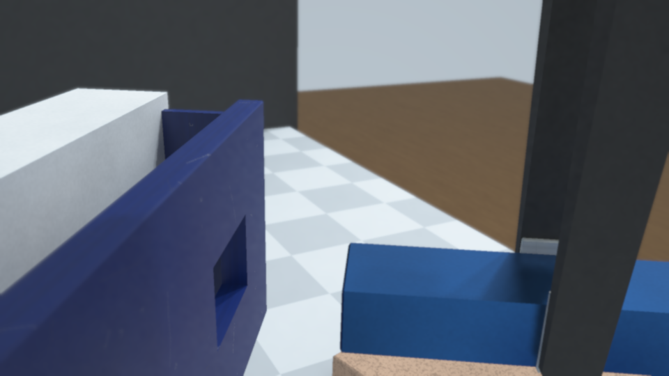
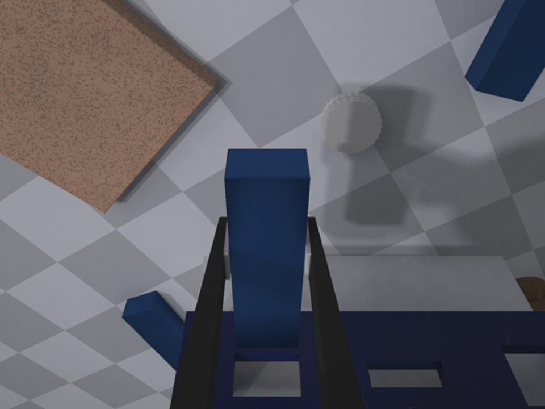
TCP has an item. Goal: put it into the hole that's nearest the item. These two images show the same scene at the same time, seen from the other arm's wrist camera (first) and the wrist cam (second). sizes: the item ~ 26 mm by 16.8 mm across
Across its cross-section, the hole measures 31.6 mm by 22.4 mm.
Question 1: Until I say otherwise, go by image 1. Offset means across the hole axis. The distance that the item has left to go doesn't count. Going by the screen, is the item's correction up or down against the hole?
The correction is up on the screen.
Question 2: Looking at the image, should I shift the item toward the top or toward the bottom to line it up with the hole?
Shift it toward the top of the image.
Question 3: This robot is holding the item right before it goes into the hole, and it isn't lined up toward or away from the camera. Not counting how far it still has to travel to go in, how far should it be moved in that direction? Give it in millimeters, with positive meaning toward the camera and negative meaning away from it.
+1 mm
